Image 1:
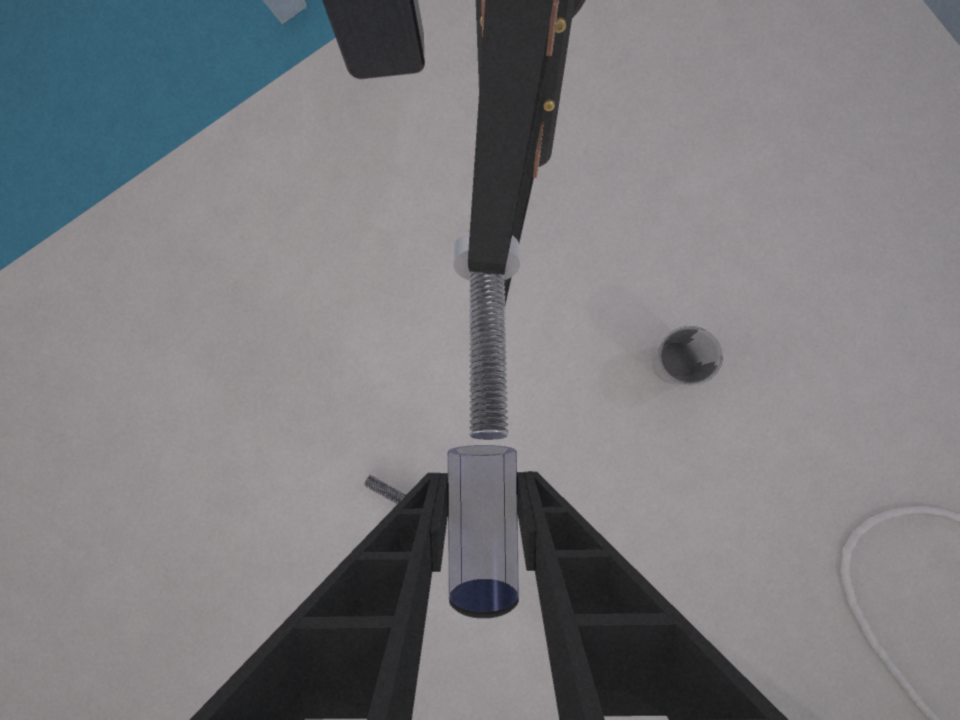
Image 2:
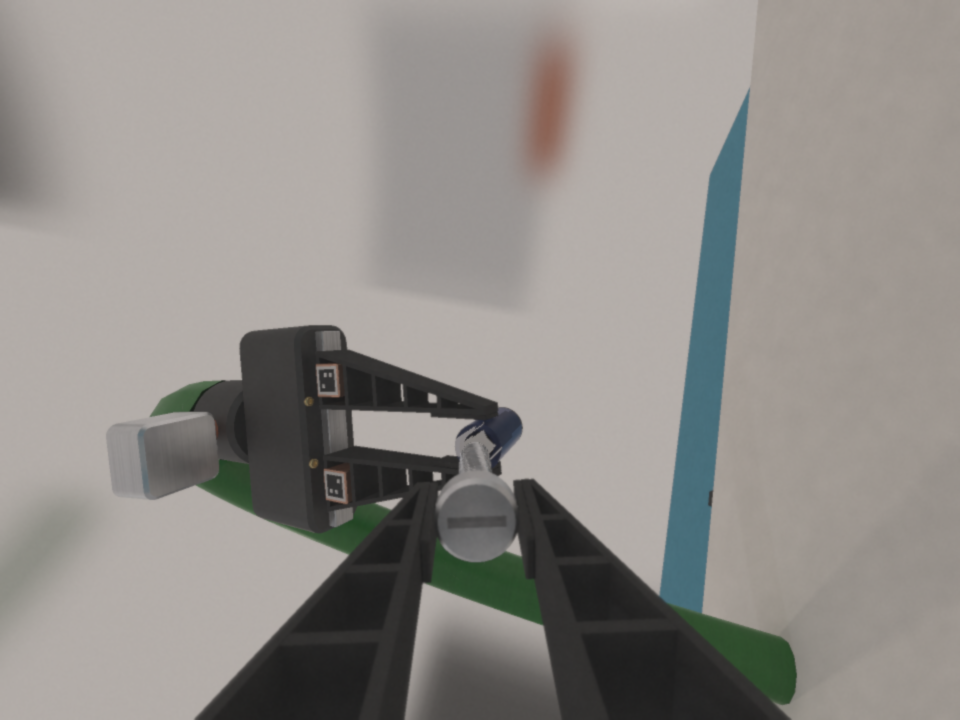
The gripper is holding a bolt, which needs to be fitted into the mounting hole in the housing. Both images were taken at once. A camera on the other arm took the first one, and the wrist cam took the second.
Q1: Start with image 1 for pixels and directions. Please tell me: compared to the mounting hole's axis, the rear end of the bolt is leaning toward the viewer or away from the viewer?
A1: Away

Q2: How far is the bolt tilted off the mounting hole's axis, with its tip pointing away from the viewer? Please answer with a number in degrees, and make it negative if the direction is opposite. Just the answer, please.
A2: -18
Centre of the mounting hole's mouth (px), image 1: (481, 450)
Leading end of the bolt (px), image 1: (489, 436)
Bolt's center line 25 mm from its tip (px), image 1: (488, 357)
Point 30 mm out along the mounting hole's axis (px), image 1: (480, 349)
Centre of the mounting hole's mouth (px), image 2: (477, 447)
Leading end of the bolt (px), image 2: (474, 455)
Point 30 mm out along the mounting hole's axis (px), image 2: (452, 468)
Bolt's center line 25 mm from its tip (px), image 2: (475, 474)
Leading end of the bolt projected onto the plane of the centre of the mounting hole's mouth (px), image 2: (477, 453)
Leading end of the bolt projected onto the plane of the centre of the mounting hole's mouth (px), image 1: (489, 449)
